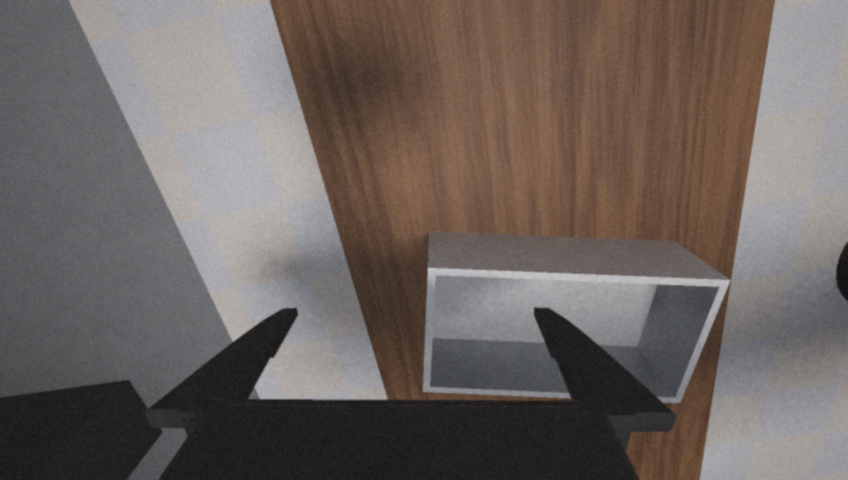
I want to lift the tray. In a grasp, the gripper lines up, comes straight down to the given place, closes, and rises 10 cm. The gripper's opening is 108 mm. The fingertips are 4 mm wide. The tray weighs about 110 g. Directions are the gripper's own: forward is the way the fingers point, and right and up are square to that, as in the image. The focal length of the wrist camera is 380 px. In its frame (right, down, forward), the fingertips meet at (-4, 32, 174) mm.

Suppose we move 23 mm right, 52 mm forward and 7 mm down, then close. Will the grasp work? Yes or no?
Yes

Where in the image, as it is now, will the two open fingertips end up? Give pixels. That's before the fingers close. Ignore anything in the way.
(367, 270) and (551, 269)

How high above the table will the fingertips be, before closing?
22 mm

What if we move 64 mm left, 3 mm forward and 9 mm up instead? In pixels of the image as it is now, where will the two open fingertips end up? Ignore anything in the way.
(160, 292) and (392, 291)

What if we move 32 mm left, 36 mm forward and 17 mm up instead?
(255, 246) and (458, 244)

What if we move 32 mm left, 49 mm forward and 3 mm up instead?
(270, 257) and (456, 255)

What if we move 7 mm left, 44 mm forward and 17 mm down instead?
(315, 292) and (501, 292)
